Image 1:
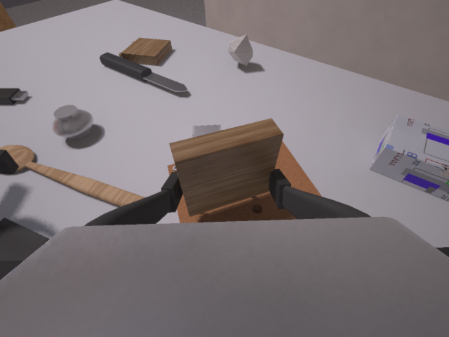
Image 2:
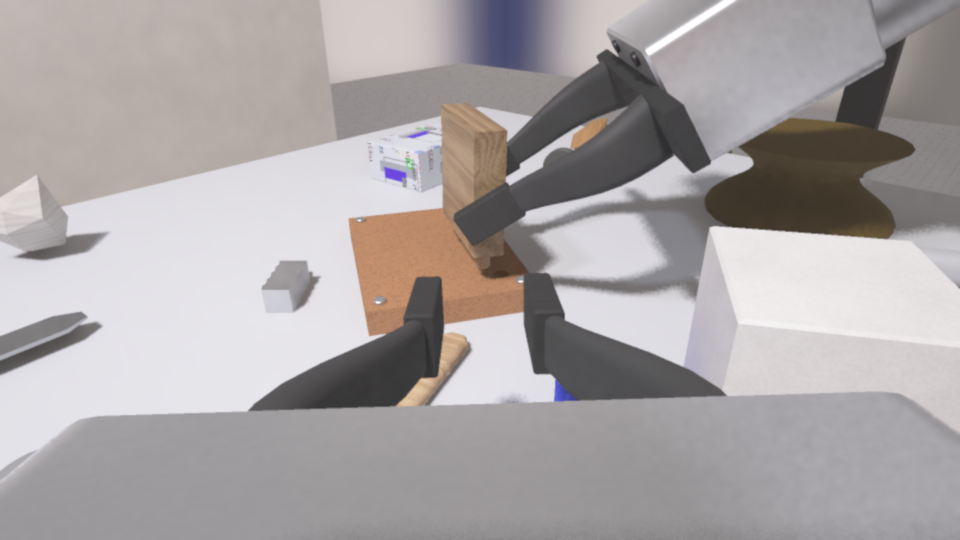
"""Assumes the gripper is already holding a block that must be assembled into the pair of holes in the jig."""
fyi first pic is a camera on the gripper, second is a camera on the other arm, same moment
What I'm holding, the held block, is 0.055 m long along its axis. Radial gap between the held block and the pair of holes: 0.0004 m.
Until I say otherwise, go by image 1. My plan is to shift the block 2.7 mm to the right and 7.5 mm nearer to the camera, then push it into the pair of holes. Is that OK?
Yes. It's already straight, so go ahead.
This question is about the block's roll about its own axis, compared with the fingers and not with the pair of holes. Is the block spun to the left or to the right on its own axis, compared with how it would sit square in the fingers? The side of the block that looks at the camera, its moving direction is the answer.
Right
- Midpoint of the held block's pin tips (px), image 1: x=226, y=202
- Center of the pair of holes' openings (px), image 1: x=231, y=216
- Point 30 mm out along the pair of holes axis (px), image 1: x=231, y=188
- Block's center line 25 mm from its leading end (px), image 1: x=227, y=178
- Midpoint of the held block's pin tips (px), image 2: x=470, y=248
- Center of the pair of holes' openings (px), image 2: x=488, y=256
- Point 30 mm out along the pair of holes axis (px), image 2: x=488, y=188
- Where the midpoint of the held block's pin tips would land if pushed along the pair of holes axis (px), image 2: x=470, y=258
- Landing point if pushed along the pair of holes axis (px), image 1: x=227, y=206
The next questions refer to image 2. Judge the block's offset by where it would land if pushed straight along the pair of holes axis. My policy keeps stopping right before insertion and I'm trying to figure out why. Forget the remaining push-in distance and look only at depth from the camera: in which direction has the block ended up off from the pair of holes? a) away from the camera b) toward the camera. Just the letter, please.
b
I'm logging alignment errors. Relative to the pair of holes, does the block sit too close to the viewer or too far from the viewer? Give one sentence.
It sits too close to the viewer.
